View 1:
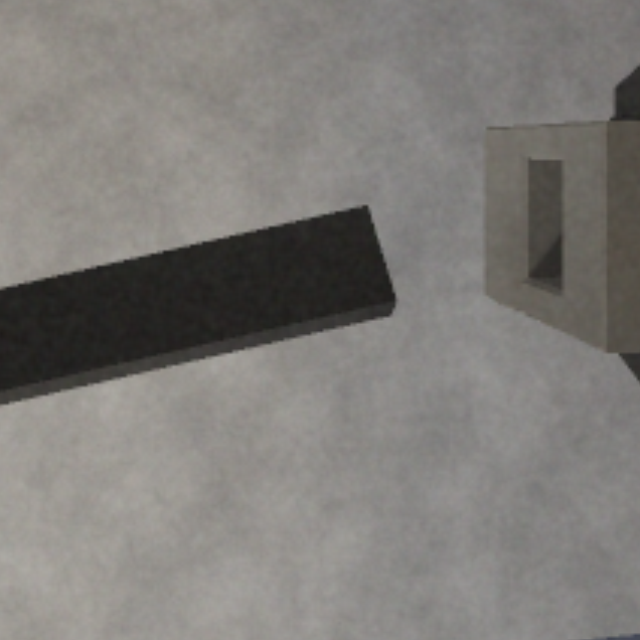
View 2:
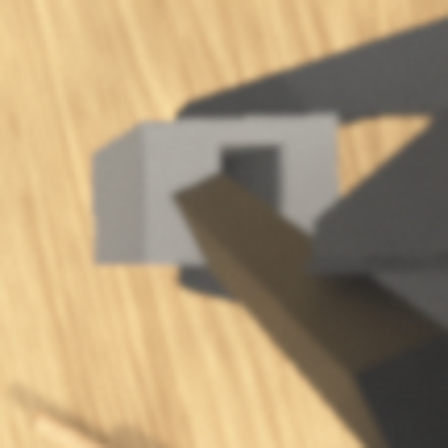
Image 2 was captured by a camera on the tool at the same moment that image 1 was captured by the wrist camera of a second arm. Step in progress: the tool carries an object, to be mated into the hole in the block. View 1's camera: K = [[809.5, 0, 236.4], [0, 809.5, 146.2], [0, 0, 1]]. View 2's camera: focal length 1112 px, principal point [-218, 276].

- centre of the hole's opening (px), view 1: [540, 221]
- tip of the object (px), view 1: [379, 260]
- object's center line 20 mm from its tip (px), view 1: [227, 295]
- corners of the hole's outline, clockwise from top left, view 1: [523, 159], [559, 160], [559, 290], [523, 277]
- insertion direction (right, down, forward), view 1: [1.00, 0.00, 0.09]
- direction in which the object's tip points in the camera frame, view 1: [0.98, -0.22, 0.01]
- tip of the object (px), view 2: [213, 220]
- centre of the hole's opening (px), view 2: [251, 187]
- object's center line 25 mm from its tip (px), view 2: [251, 255]
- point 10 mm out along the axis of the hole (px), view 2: [272, 182]
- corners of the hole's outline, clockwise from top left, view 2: [221, 143], [280, 141], [282, 232], [222, 233]
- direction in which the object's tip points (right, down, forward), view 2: [0.18, -0.22, 0.96]
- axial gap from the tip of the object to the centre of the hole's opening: 16.3 mm
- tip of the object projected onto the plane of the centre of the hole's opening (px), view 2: [185, 225]
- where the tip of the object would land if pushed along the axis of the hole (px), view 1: [503, 258]
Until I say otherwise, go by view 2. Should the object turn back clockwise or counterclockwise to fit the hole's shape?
clockwise
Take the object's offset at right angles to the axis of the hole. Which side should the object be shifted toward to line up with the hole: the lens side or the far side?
the far side
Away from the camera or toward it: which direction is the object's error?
Toward the camera.
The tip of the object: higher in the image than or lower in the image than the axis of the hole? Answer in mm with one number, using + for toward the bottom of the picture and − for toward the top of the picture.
3.7
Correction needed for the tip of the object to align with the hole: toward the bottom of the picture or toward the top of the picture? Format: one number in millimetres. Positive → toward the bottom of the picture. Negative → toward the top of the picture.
-3.7
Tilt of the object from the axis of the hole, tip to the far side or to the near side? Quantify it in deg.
7° to the far side
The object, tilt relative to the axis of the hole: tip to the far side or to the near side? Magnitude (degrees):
7° to the far side
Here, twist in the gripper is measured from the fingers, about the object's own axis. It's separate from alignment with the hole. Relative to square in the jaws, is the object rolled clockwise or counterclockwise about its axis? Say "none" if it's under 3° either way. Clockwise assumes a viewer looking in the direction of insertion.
counterclockwise
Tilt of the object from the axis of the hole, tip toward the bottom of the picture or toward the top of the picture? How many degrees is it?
12° up
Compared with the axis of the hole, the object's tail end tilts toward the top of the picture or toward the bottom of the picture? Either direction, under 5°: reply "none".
down
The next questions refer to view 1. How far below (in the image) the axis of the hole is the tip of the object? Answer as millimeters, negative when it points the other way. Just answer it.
4.5
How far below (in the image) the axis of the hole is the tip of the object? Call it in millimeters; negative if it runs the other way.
4.5
